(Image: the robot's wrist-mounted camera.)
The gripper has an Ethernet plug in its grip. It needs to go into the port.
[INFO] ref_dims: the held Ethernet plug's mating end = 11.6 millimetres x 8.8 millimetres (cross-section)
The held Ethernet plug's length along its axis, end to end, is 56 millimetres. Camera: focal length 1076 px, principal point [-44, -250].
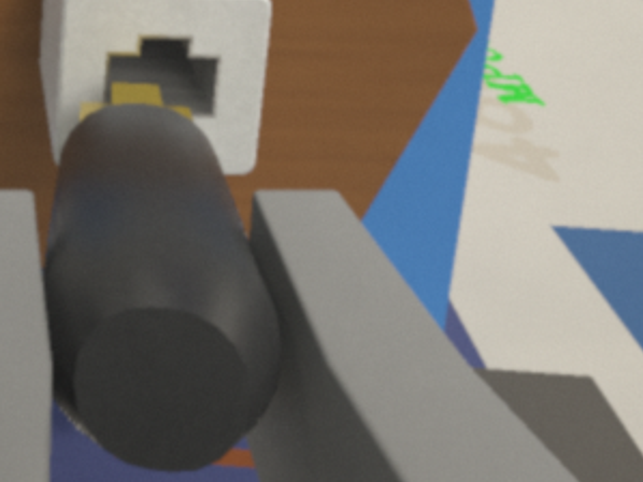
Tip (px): [134, 135]
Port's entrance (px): [161, 84]
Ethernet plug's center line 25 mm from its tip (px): [142, 210]
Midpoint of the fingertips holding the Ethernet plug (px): [137, 305]
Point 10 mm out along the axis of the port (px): [179, 135]
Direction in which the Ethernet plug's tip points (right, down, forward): [0.14, 0.09, 0.99]
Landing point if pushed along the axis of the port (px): [128, 115]
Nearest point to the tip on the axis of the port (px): [168, 103]

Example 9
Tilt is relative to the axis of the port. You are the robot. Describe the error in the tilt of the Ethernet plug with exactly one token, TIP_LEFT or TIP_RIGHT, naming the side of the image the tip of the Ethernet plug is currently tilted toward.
TIP_RIGHT

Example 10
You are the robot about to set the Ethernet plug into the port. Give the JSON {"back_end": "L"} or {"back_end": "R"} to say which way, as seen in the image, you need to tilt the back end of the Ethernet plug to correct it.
{"back_end": "R"}

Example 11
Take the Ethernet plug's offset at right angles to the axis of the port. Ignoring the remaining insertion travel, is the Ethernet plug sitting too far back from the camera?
Yes.

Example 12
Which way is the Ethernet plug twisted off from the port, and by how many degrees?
Counterclockwise, 2°

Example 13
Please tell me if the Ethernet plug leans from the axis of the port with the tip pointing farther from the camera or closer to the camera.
Farther

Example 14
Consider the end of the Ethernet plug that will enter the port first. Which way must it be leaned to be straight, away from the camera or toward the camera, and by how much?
Toward the camera, 19°
